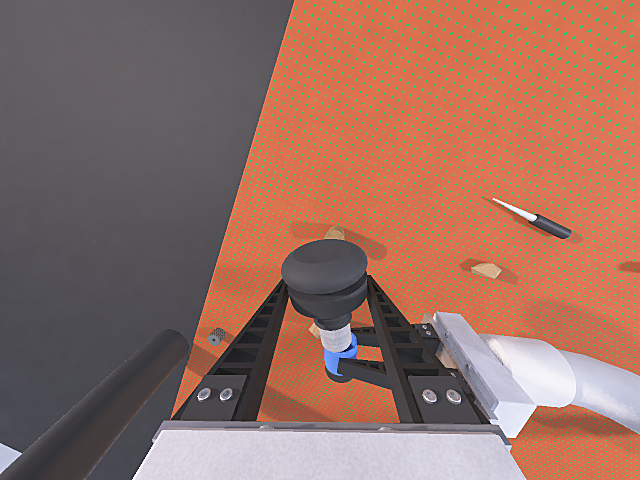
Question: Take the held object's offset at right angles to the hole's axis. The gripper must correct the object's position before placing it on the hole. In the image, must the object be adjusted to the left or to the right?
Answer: To the right
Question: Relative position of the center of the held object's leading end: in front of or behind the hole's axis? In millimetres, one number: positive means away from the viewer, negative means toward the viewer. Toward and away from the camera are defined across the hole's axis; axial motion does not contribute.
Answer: -13.2
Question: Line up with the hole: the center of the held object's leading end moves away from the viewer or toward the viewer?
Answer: away
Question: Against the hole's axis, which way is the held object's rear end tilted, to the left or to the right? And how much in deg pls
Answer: left, 7°
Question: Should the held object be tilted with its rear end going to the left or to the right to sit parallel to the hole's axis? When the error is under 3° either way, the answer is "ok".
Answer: right
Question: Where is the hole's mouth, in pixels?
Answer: (340, 340)
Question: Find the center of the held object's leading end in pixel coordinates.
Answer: (336, 340)
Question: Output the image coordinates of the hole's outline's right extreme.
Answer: (355, 340)
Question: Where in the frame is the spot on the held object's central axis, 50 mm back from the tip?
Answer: (327, 285)
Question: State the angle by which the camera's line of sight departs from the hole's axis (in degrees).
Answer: 45°
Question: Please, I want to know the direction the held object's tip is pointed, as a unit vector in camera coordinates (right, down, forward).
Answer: [0.15, 0.92, 0.35]
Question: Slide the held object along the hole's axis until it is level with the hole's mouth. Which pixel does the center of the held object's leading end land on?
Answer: (336, 352)
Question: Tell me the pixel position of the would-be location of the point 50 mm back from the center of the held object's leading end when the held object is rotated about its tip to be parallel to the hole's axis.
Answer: (336, 285)
